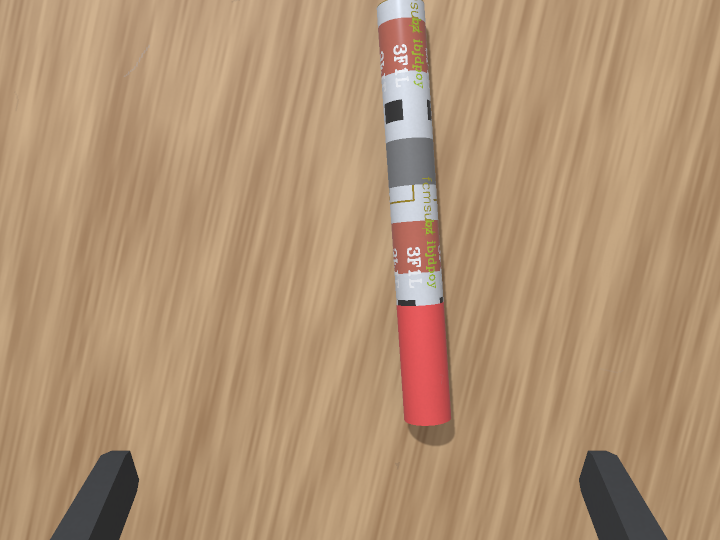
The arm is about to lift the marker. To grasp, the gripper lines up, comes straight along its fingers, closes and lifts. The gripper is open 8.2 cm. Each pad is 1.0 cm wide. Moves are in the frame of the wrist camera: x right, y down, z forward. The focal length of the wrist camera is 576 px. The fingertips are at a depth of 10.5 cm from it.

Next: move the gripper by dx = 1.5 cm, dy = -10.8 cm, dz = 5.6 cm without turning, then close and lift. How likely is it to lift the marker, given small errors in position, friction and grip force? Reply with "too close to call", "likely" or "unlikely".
unlikely

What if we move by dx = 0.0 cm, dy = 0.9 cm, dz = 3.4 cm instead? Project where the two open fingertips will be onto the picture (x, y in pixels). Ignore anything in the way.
[190, 452] and [528, 452]

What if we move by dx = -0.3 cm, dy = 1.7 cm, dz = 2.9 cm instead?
[172, 495] and [524, 495]

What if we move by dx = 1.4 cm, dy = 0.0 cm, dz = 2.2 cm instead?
[235, 432] and [608, 432]

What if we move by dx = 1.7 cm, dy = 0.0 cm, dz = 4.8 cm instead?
[268, 404] and [577, 404]
